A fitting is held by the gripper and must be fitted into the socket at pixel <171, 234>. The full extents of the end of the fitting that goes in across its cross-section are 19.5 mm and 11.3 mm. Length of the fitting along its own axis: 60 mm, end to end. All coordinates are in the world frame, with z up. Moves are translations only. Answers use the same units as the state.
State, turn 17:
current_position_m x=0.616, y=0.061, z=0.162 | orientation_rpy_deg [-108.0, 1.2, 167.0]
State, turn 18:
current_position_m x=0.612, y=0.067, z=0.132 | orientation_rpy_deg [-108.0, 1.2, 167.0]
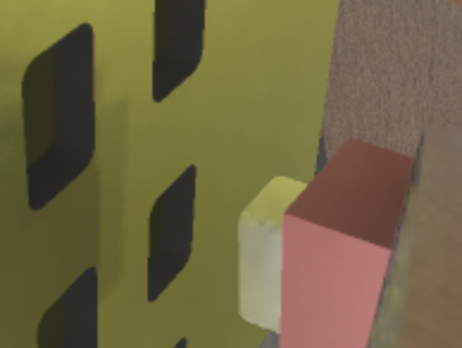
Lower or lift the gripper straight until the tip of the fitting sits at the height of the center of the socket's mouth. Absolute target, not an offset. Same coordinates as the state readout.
x=0.612, y=0.067, z=0.111
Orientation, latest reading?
[-108.0, 1.2, 167.0]
